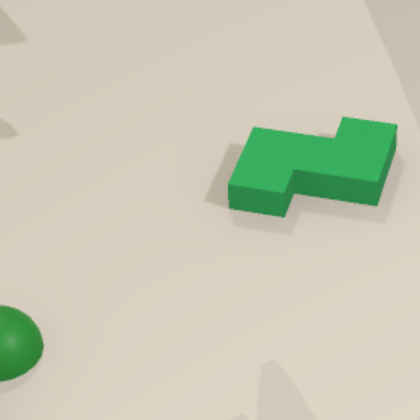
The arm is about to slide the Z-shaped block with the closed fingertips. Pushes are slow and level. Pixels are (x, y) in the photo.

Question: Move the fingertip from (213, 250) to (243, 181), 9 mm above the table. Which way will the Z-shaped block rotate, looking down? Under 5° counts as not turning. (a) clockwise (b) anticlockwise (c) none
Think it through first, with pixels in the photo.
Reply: In the photo, it goes mostly up.
The center of mass is at (314, 165).
The push's line passes left of the center of mass.
Pushing up, left of the center of mass, turns it clockwise.
Answer: a
